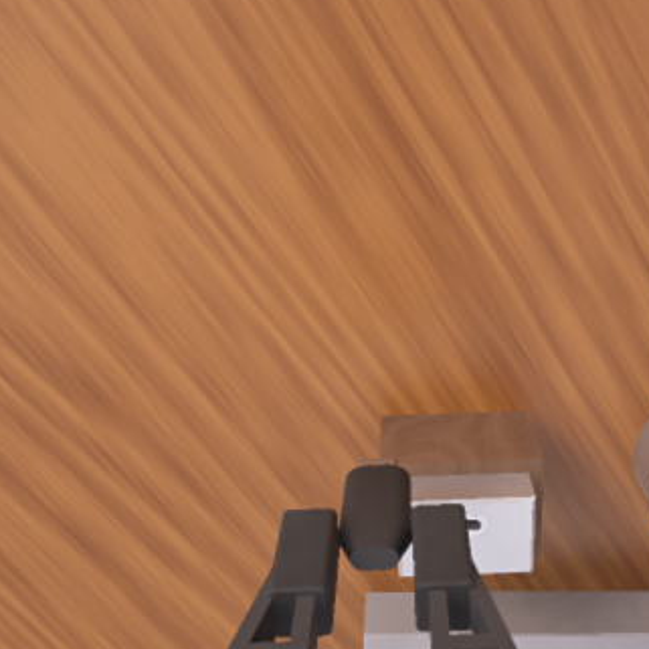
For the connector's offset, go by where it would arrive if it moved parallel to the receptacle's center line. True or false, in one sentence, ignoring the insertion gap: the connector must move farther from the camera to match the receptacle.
True, it must move farther from the camera.

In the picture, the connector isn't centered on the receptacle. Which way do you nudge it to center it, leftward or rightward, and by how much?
Rightward, 17.8 mm

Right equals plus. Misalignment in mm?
-17.8 mm
